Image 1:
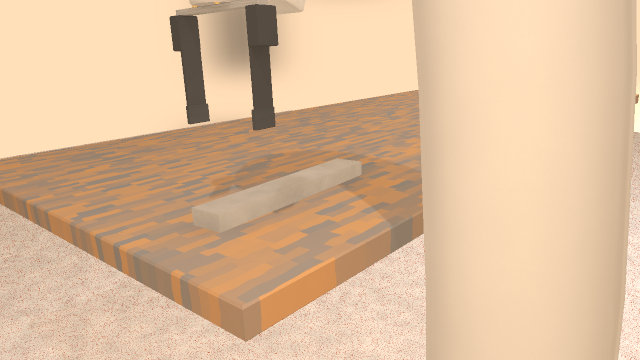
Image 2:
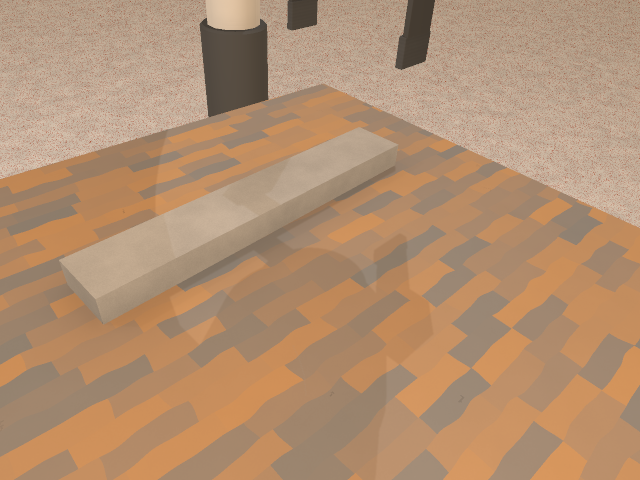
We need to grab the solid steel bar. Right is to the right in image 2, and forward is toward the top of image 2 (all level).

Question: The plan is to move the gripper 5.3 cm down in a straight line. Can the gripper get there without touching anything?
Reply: Yes
